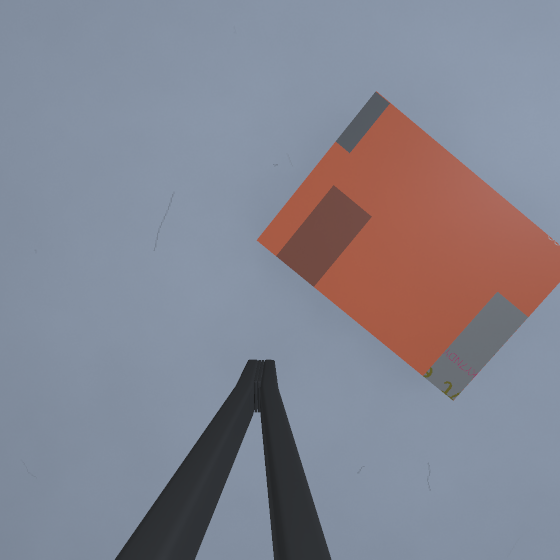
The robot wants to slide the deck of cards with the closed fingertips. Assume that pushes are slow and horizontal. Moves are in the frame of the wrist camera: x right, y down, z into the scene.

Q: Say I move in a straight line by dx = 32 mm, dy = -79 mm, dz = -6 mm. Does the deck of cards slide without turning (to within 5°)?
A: No.
